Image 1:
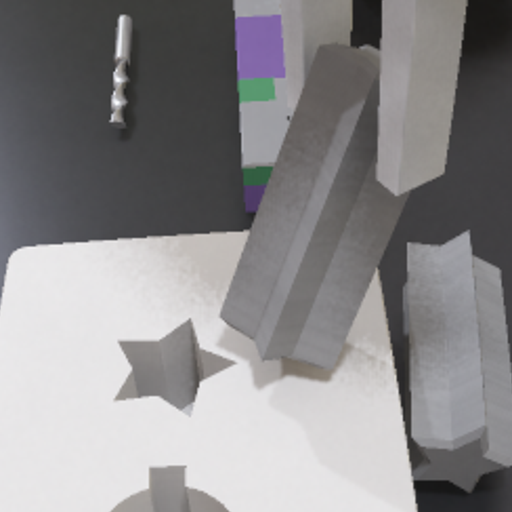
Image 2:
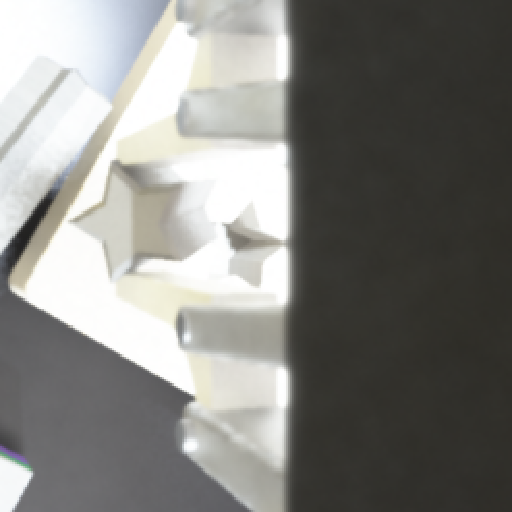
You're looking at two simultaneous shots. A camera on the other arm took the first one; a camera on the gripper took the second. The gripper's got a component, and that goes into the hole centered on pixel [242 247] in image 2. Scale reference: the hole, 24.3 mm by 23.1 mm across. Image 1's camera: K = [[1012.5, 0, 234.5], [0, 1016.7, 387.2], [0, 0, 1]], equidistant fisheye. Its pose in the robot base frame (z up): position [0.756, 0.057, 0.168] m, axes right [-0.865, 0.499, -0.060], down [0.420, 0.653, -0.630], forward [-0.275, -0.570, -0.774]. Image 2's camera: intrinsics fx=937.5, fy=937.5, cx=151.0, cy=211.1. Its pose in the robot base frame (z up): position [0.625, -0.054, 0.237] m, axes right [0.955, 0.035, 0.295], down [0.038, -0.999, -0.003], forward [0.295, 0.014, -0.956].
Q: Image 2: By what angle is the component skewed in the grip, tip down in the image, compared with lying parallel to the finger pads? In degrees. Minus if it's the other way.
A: -3
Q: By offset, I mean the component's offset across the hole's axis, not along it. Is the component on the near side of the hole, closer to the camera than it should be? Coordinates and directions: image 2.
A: Yes
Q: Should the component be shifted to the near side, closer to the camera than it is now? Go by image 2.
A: No
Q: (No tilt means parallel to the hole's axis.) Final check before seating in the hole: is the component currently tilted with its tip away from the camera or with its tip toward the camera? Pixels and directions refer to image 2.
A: It is tilted with its tip 28° away from the camera.
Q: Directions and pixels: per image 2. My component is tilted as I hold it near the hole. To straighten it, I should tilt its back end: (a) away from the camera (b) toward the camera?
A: a
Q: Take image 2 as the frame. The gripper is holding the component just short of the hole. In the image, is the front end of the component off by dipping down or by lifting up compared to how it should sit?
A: up
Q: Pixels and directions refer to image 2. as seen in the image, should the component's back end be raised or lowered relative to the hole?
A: it should be raised.
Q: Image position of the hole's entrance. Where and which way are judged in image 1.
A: (169, 366)
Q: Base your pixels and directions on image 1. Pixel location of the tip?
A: (278, 340)
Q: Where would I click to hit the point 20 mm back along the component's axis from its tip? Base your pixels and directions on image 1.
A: (317, 245)
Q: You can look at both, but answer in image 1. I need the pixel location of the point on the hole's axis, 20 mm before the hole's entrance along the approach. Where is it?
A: (156, 290)
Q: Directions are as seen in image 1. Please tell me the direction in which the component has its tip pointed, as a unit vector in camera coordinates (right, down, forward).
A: [-0.31, 0.80, 0.51]
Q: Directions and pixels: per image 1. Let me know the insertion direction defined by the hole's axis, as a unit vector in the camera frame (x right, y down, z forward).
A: [0.06, 0.63, 0.77]
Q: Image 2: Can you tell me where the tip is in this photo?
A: (179, 206)
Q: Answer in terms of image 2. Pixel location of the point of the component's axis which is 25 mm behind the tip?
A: (159, 213)
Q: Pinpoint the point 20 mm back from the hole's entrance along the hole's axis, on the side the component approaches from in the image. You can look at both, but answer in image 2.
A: (277, 250)
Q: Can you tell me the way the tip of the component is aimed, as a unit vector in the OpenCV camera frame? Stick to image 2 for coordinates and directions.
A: [0.19, -0.06, 0.98]
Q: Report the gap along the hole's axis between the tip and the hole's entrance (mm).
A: 5
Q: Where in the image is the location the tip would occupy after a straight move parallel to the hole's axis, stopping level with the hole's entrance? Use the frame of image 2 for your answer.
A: (172, 206)
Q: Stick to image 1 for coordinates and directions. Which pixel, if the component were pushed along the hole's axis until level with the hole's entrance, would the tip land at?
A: (279, 357)
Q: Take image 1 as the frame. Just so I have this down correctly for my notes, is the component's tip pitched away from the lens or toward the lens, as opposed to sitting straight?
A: Toward
